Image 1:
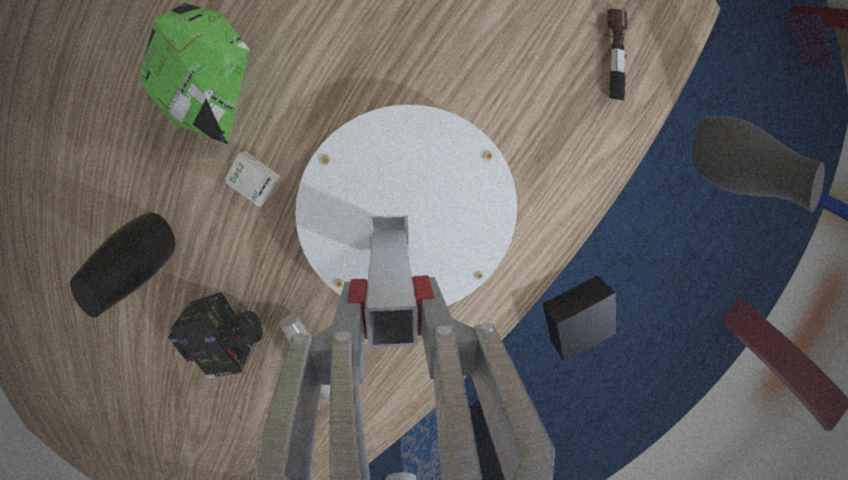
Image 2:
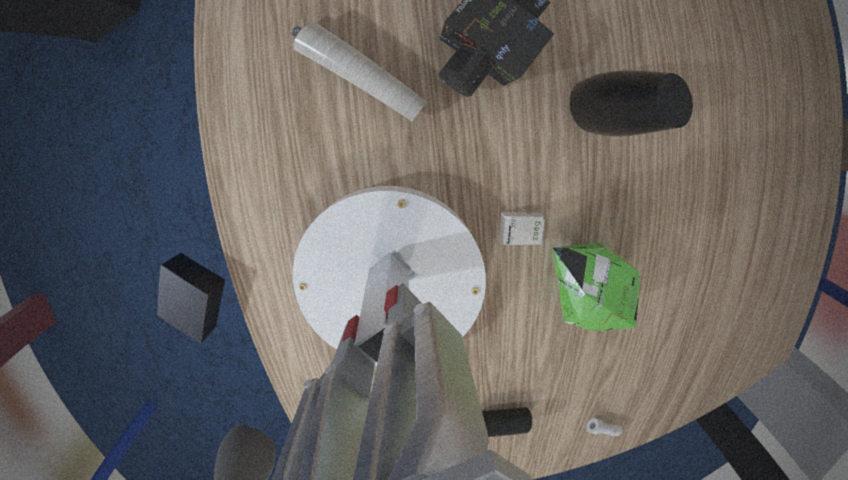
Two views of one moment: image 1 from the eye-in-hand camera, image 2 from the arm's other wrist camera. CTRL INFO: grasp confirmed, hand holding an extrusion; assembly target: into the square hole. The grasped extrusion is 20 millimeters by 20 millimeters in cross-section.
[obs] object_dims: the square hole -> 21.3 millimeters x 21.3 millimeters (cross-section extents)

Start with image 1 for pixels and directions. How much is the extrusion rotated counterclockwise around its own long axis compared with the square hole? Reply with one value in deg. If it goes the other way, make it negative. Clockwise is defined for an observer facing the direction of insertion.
0.0
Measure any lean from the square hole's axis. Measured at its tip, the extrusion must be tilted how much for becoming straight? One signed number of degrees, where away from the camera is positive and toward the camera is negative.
-2.4°
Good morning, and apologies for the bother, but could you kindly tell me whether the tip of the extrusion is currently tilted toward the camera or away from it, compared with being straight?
Away
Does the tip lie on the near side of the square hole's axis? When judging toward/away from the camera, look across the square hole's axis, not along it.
no
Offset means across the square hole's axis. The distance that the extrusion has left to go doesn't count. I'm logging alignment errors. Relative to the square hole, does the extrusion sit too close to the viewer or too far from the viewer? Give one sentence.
It sits too far from the viewer.
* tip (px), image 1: (389, 245)
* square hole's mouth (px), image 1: (388, 234)
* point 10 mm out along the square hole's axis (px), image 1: (389, 240)
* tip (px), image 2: (388, 271)
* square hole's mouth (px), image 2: (394, 272)
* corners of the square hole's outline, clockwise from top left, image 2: (372, 270), (395, 252), (415, 273), (392, 290)
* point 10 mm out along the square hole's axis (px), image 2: (393, 278)
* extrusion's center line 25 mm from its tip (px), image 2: (387, 288)
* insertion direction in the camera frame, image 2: [-0.03, -0.32, 0.95]
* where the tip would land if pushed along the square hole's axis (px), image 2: (389, 267)
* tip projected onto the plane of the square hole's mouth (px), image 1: (389, 241)
